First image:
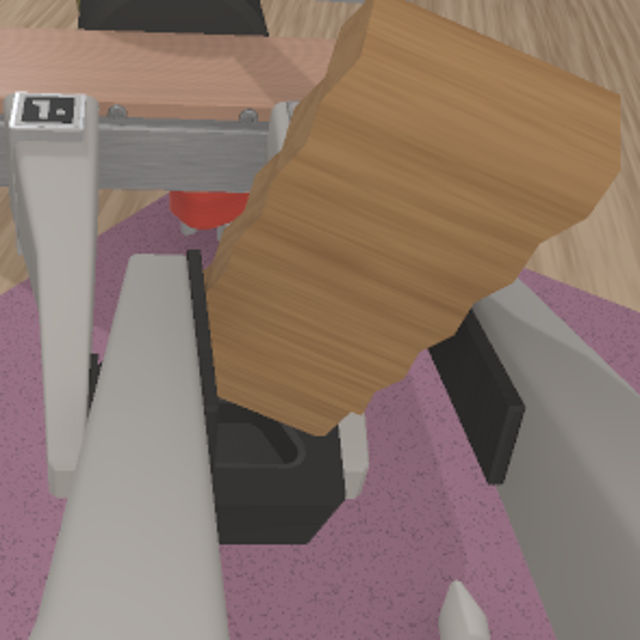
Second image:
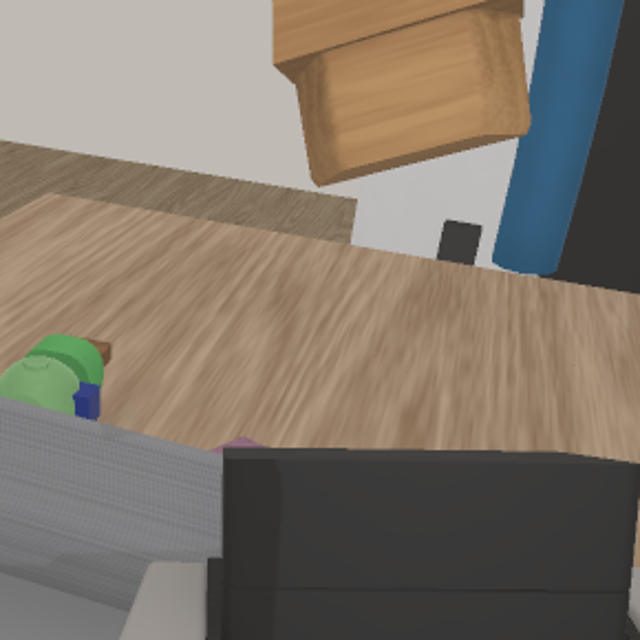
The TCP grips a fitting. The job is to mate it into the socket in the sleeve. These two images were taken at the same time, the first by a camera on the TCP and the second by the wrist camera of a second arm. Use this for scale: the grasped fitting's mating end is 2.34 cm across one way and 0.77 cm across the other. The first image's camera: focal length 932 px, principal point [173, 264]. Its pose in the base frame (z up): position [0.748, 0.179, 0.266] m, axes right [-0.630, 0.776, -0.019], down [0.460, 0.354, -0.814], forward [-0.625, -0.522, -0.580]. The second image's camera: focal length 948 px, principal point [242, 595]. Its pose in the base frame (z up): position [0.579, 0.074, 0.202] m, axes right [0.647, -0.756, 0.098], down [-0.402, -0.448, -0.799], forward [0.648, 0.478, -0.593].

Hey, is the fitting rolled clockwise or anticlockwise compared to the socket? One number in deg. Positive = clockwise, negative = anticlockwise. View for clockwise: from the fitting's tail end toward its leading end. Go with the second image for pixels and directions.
18
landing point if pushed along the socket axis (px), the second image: [401, 452]
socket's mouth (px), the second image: [412, 454]
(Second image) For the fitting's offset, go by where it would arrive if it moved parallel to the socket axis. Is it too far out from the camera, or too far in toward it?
Too far out from the camera, 3.9 mm.
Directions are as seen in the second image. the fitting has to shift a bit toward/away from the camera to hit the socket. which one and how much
toward, 3.9 mm
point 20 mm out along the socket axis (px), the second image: [422, 255]
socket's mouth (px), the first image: [217, 430]
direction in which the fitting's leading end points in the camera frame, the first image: [-0.27, 0.51, 0.81]
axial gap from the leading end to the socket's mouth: 30.2 mm
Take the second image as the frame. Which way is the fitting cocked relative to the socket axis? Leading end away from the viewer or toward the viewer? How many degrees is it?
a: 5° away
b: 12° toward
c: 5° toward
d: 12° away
a
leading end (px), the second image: [415, 157]
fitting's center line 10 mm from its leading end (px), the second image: [400, 52]
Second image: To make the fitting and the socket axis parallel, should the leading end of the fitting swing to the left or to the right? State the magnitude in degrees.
left, 11°
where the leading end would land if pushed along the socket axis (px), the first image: [221, 454]
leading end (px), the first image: [247, 382]
